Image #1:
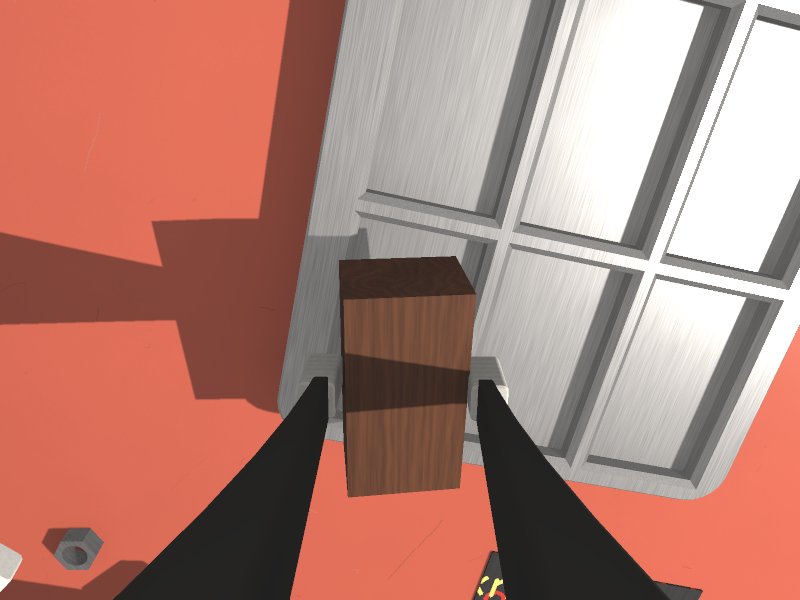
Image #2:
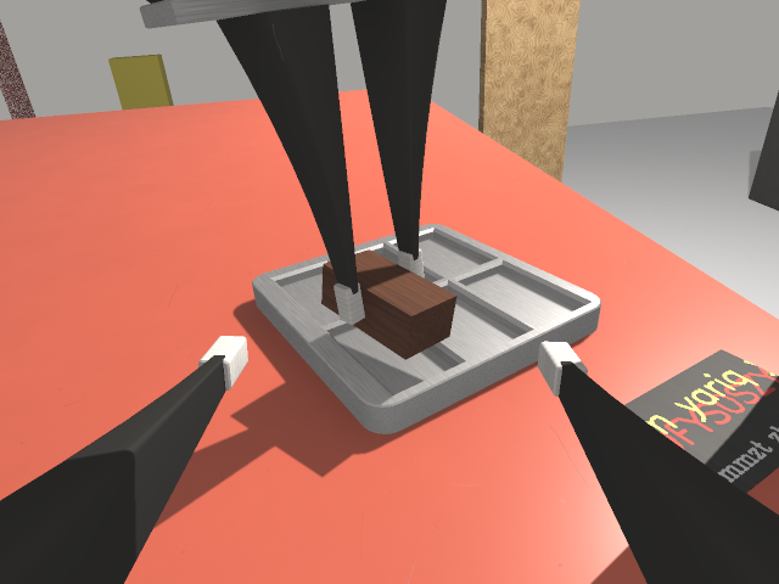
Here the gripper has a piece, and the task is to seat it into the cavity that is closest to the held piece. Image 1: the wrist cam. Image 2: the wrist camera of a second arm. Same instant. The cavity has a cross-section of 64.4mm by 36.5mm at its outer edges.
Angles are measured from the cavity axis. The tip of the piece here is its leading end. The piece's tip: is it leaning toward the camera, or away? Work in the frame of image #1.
toward
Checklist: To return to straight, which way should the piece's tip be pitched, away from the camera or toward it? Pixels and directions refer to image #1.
The tip should be pitched 7° away from the camera.
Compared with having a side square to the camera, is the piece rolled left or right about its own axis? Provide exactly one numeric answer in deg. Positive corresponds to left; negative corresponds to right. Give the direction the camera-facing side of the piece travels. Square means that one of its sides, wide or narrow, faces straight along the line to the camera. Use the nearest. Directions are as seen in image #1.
-12
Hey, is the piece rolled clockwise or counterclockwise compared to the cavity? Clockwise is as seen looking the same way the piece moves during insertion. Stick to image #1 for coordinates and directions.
counterclockwise
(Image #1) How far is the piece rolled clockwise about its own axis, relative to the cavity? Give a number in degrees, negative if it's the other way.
-12
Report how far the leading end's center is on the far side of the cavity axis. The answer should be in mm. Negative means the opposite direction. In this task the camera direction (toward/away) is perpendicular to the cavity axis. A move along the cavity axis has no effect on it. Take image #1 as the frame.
-0.8
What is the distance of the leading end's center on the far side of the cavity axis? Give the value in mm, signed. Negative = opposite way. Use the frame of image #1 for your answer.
-0.8
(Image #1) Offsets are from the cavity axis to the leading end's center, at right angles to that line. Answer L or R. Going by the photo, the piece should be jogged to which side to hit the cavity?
R
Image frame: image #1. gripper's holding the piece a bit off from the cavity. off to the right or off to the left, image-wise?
to the left
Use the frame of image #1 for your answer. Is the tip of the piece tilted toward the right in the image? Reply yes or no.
no
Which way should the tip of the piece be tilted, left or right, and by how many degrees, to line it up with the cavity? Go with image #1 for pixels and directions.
Right, 6 degrees
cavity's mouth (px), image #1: [400, 336]
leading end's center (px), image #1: [395, 355]
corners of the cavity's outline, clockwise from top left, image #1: [360, 218], [489, 245], [435, 439], [320, 419]
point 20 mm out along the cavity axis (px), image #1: [402, 368]
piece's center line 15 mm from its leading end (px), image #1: [403, 386]
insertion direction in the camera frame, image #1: [-0.03, -0.35, 0.93]
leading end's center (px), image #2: [383, 319]
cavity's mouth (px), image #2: [388, 343]
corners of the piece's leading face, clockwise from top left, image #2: [321, 304], [366, 287], [449, 336], [405, 360]
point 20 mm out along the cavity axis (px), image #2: [386, 307]
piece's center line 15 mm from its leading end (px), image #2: [386, 292]
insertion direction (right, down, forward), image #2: [0.06, 0.88, 0.48]
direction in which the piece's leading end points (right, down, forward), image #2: [-0.10, 0.87, 0.48]
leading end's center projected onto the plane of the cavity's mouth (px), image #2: [385, 343]
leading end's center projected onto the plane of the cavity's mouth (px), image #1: [394, 334]
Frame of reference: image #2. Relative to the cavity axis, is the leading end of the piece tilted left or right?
left
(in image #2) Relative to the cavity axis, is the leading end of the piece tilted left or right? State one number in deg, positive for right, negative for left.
-9
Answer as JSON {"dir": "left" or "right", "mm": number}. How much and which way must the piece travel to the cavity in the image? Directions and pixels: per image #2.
{"dir": "right", "mm": 1.7}
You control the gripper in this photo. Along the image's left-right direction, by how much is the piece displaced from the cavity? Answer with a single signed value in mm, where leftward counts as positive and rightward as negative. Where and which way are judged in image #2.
+1.7 mm
